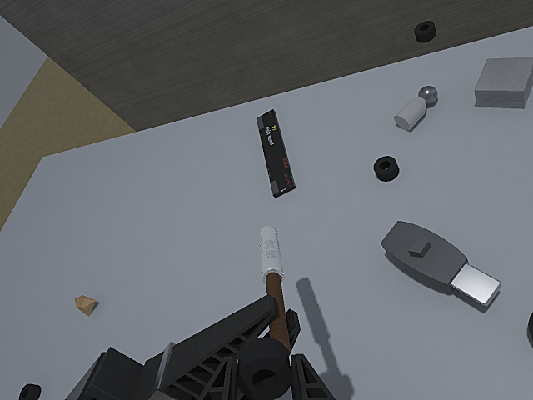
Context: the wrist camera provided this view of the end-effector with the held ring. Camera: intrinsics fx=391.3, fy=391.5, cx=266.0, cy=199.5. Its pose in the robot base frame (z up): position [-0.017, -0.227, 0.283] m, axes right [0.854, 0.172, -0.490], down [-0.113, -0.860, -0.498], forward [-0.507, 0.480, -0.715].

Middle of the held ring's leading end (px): (263, 357)
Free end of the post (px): (281, 353)
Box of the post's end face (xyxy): [273, 346, 288, 359]
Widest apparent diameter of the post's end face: 16 px
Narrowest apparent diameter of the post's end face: 13 px
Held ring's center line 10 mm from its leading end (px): (264, 377)
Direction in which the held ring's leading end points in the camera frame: [-0.05, -0.31, 0.95]
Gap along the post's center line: 2.5 mm
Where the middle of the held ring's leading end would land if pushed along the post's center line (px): (263, 353)
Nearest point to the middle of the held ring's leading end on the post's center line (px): (281, 357)

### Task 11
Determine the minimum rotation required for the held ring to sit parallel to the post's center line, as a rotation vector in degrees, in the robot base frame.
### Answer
[0, 0, -1]

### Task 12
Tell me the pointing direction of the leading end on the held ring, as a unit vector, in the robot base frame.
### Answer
[-0.49, 0.71, -0.50]

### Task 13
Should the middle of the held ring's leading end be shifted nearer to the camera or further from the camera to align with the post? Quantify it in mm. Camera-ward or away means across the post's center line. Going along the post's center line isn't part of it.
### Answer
Further, 0.7 mm

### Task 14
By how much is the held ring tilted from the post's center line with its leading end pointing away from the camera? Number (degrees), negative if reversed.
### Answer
0.7

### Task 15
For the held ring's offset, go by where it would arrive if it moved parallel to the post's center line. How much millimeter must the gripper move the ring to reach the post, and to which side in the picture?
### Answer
6.8 mm to the right

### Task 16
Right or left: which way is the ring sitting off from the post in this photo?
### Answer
left
